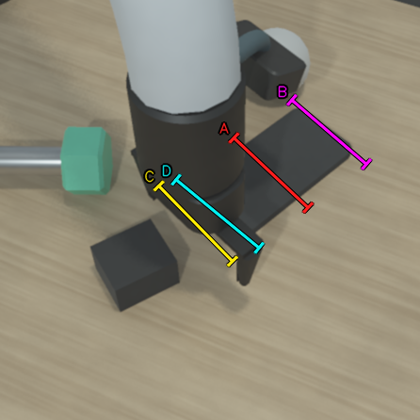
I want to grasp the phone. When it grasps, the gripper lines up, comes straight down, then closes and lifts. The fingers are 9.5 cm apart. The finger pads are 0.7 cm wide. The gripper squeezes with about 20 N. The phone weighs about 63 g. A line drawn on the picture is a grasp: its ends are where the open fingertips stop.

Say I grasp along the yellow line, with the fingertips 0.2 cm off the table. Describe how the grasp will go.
The fingers miss it, and close on air.
